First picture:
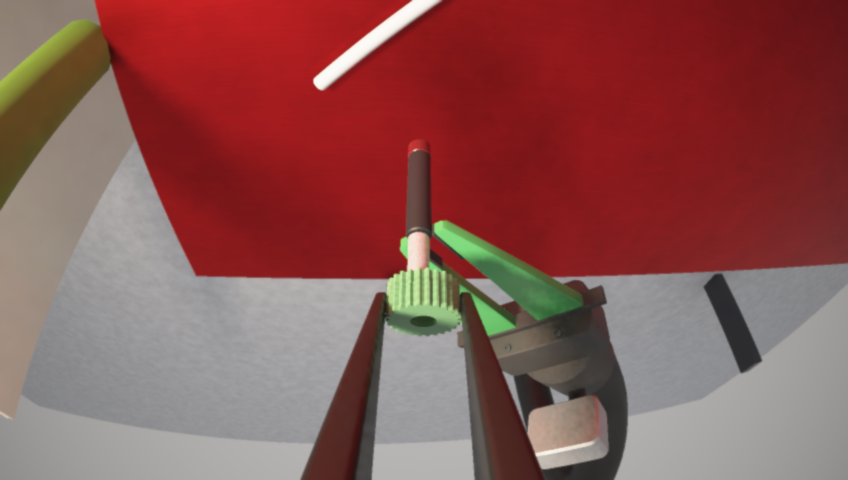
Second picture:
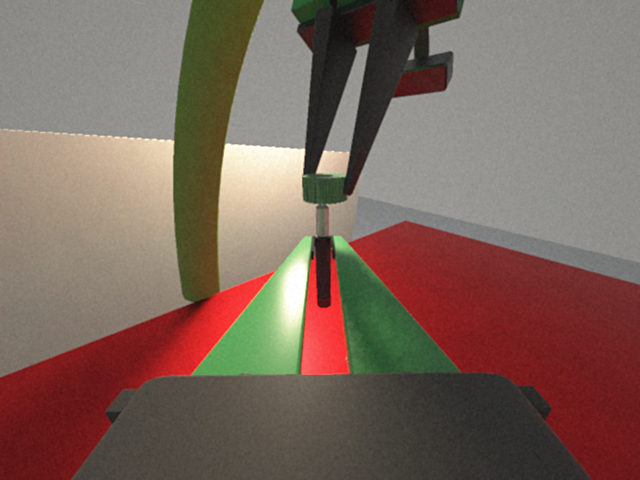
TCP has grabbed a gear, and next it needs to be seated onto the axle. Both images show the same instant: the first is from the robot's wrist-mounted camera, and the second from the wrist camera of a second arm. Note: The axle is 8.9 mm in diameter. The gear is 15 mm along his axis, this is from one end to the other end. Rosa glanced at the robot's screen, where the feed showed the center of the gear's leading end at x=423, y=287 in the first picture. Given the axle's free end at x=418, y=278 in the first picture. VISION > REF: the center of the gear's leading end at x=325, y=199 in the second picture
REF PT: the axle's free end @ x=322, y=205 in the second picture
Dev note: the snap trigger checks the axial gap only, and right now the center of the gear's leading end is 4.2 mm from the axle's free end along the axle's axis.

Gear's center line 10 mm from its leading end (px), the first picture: x=423, y=309
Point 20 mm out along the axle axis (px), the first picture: x=418, y=324
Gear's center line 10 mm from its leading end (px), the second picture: x=324, y=183
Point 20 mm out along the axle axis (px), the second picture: x=321, y=173
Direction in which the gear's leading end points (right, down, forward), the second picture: [0.02, 0.92, 0.38]
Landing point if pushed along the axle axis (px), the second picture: x=325, y=205
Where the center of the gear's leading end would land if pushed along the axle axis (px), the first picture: x=423, y=278
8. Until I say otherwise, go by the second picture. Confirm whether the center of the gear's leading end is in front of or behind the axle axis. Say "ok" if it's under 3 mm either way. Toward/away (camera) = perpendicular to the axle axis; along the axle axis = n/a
ok
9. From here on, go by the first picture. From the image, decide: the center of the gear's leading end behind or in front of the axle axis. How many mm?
In front, 0.6 mm
